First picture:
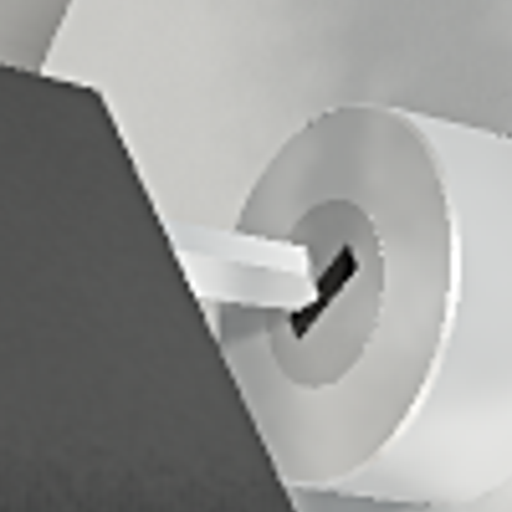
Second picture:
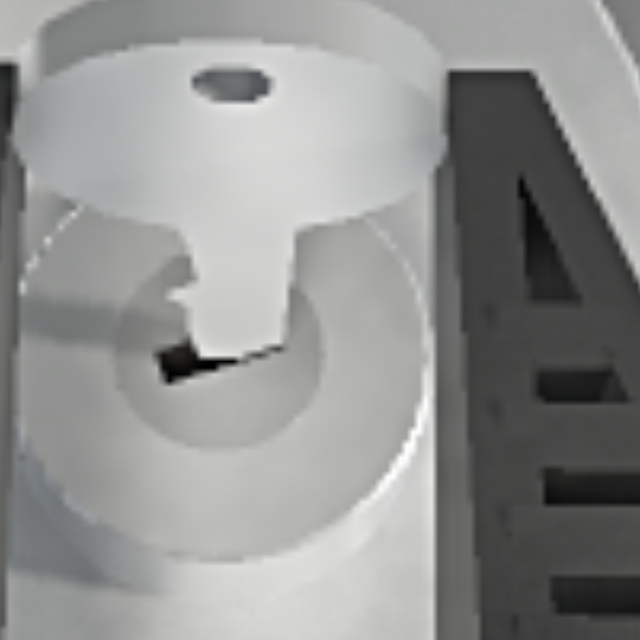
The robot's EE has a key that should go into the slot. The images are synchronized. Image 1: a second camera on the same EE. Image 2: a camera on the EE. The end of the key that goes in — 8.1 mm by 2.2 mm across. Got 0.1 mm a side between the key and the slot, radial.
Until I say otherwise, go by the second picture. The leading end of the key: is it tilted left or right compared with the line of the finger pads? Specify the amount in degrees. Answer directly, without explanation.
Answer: left, 1°
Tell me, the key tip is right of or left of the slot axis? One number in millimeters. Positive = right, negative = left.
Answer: 0.0
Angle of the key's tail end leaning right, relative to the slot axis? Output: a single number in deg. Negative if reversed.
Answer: 0
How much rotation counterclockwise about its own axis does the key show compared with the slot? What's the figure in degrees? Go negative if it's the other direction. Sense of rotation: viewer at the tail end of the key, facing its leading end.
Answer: -20
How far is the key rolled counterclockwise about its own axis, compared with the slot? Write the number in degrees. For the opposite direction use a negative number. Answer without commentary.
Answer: -20
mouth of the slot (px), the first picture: (322, 293)
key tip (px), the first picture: (307, 289)
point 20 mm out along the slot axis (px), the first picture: (85, 247)
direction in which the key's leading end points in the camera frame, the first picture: [0.90, 0.16, 0.40]
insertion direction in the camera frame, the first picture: [0.90, 0.16, 0.40]
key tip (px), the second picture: (219, 342)
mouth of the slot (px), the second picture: (219, 350)
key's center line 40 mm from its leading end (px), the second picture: (232, 58)
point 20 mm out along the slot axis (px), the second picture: (224, 231)
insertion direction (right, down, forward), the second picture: [-0.03, 0.40, 0.91]
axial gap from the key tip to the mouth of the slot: 1.4 mm
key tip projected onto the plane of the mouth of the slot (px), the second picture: (219, 349)
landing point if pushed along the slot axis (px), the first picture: (322, 292)
